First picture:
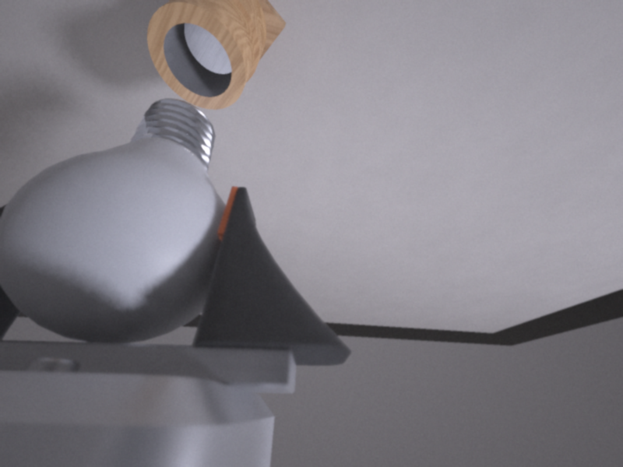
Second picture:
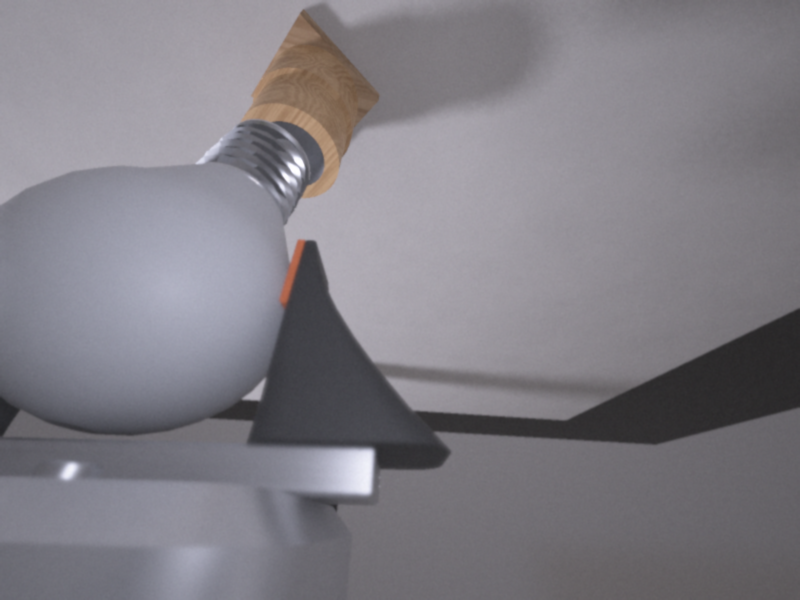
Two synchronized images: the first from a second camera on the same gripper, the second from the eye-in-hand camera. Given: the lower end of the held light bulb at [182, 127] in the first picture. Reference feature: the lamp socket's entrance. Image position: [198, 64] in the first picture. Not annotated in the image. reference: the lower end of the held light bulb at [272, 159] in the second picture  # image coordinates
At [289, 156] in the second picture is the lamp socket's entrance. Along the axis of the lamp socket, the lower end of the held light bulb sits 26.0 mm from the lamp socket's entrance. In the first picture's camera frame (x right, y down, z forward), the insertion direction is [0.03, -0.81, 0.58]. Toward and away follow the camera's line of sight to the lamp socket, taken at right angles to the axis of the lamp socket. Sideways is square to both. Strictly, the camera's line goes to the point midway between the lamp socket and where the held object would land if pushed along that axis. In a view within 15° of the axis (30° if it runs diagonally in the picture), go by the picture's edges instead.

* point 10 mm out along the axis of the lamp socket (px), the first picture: [191, 74]
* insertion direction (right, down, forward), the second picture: [0.03, -0.81, 0.58]
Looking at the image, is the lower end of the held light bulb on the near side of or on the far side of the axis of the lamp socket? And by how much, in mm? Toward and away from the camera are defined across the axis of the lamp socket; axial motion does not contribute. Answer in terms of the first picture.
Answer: 12.6 mm to the far side
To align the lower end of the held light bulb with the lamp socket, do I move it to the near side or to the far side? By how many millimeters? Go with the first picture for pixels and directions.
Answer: 12.6 mm to the near side
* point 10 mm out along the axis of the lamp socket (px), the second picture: [283, 171]
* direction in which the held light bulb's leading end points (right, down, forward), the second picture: [0.14, -0.78, 0.61]
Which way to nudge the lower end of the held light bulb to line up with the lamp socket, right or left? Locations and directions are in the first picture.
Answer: left
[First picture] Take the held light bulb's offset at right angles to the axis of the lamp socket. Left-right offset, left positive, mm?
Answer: -7.3 mm
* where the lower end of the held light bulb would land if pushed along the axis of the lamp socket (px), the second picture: [290, 120]
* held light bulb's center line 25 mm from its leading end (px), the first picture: [168, 168]
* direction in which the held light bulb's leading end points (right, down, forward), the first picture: [-0.09, -0.83, 0.55]
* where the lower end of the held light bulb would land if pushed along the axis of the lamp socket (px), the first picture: [200, 97]
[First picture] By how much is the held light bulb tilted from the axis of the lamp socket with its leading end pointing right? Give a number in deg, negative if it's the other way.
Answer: -6
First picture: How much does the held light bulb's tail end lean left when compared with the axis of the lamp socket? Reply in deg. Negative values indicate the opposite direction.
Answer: -6
